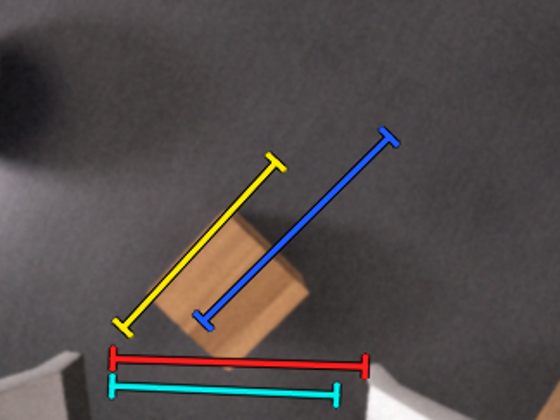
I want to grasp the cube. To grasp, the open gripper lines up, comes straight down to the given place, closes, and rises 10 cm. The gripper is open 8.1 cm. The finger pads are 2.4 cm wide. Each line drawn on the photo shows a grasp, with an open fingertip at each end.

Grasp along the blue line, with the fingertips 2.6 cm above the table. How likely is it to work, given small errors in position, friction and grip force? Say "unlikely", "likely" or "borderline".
unlikely
